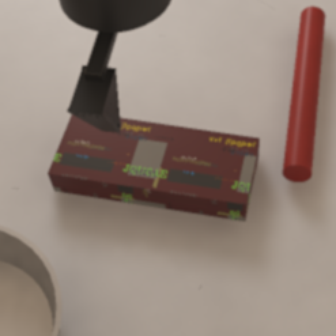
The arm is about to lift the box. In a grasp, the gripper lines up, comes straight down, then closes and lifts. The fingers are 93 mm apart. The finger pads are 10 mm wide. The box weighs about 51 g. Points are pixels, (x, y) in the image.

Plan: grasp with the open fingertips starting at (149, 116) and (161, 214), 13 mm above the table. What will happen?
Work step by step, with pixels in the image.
Way in: clear.
The fingers overlap it by 10 mm from their tips.
Width at the pads: 67 mm
Once gripped, the pads press on it about 20° from head-on.
Weight: about 51 g
Center of mass: (157, 164), 1 mm horizontally from the middle of where it's gripped
The pads can hold that.
Answer: It's held firmly, and lifts cleanly.
